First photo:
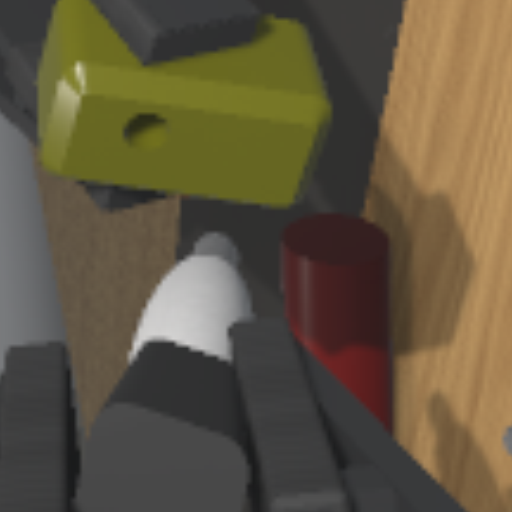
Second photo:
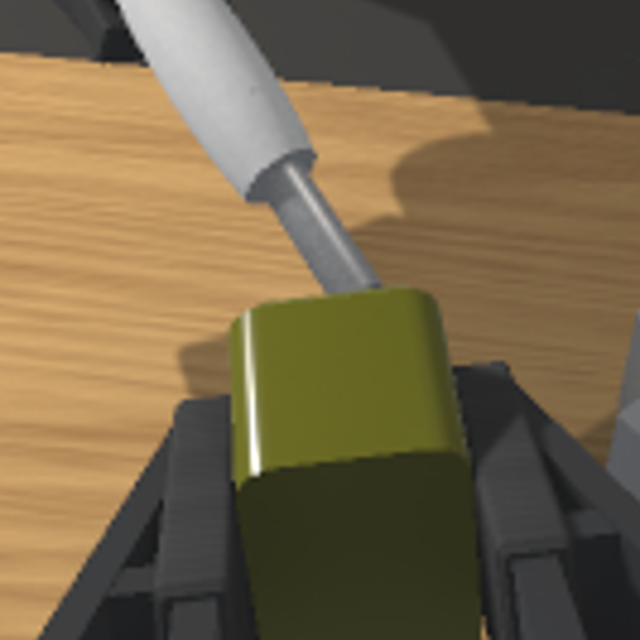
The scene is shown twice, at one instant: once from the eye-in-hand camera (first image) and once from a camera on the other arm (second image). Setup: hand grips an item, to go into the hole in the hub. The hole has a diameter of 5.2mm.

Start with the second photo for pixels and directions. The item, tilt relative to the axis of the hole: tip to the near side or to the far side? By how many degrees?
20° to the far side
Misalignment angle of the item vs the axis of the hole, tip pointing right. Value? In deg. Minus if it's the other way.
26
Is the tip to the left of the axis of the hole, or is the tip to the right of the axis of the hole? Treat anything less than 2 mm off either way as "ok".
right
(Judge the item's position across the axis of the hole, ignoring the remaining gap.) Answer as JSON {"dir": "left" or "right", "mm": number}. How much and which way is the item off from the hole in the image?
{"dir": "right", "mm": 5}
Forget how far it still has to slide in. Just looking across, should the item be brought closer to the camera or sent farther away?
closer
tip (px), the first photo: [215, 256]
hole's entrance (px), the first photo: [146, 131]
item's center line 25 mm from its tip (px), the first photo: [196, 336]
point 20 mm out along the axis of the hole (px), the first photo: [166, 270]
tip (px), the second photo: [361, 301]
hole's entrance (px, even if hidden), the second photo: [315, 368]
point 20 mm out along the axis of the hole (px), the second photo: [297, 185]
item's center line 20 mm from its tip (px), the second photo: [250, 130]
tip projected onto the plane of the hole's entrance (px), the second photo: [378, 421]
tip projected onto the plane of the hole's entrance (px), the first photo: [200, 172]
